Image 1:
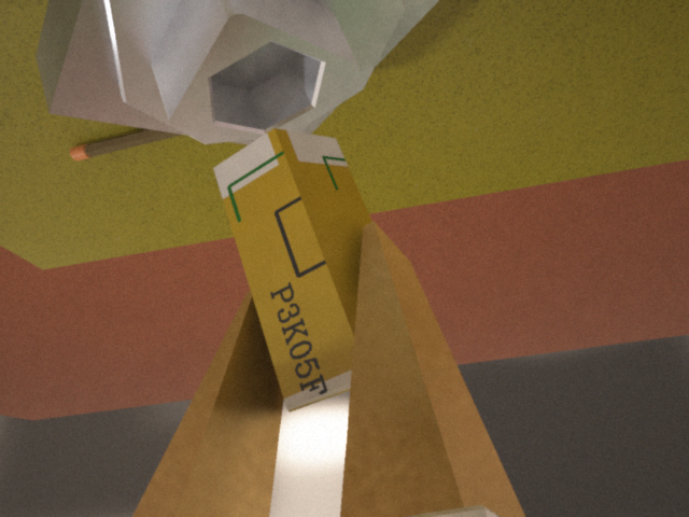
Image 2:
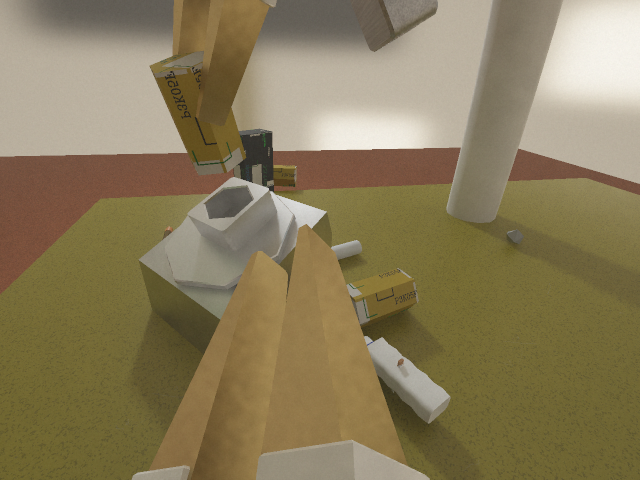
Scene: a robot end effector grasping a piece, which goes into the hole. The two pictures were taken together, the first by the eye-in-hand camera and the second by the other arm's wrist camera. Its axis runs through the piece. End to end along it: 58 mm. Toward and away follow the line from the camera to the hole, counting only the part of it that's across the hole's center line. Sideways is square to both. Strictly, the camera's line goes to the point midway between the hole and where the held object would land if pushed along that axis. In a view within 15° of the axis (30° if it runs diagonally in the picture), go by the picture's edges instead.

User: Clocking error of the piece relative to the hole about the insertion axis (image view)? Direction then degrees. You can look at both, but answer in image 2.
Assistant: CCW 6.3 deg
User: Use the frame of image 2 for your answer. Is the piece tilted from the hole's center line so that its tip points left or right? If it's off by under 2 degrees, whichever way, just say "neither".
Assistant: Left
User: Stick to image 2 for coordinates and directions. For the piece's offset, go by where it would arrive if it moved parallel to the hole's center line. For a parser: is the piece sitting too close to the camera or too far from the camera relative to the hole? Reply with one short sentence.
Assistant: It is too far from the camera.
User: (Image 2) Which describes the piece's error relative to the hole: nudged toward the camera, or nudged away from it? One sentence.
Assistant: It's nudged away from the camera.
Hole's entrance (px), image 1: (267, 94)
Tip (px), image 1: (278, 173)
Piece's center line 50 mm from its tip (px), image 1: (344, 351)
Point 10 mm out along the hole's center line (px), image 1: (278, 122)
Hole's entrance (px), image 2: (228, 201)
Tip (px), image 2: (218, 160)
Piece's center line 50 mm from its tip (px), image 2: (188, 76)
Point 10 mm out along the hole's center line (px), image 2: (222, 189)
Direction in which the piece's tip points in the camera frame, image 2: [0.13, 0.71, 0.69]
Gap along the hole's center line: 28.2 mm
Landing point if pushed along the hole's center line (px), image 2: (235, 194)
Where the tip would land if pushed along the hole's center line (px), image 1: (246, 89)
